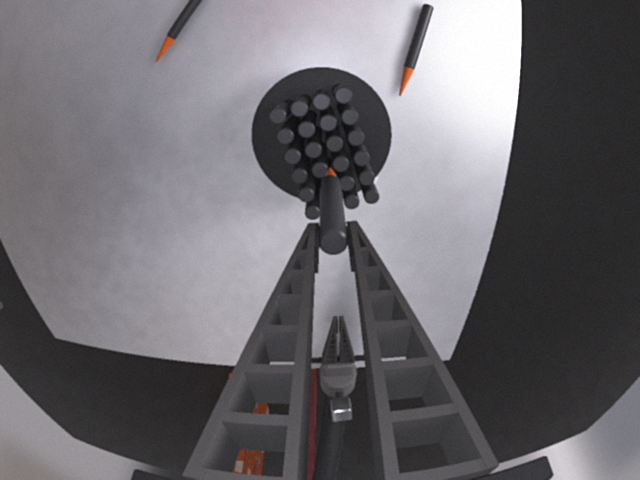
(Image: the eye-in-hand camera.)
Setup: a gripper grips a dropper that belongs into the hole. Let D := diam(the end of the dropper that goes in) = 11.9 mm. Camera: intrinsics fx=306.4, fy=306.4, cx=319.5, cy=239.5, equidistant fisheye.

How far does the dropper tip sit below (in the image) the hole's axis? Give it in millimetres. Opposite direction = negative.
-17.4

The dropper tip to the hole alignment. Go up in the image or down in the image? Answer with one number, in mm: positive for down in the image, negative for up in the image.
17.4

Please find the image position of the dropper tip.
(329, 169)

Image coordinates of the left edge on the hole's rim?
(319, 162)

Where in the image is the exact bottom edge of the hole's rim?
(325, 168)

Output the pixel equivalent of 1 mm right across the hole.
1.0

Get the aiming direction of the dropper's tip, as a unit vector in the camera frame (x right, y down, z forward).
[0.02, -0.49, 0.87]

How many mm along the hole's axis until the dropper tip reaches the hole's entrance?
Hard to tell at this size: about 75 to 108 mm. A closer look would help.

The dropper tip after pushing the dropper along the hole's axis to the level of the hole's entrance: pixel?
(328, 146)

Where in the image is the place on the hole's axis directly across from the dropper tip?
(326, 190)
